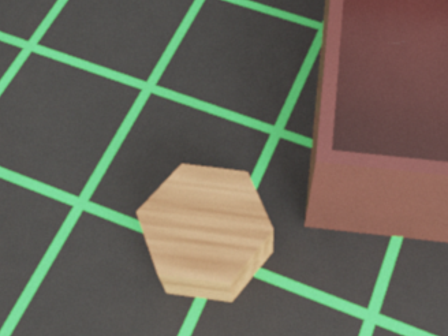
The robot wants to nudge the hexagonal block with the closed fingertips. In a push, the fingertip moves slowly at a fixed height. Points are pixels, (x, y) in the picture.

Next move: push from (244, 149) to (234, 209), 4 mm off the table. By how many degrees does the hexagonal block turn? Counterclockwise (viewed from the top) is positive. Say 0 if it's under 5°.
-11
